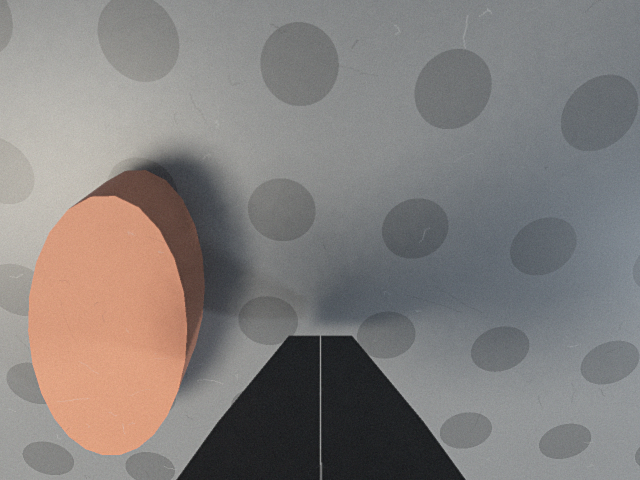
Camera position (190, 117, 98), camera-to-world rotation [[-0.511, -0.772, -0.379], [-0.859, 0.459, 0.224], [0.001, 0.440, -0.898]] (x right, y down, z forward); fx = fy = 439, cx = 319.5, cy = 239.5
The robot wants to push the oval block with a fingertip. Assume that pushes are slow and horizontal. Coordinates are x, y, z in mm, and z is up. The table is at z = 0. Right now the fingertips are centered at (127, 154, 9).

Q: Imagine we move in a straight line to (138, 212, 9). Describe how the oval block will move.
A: It slides, and turns clockwise by about 30° (seen from above).
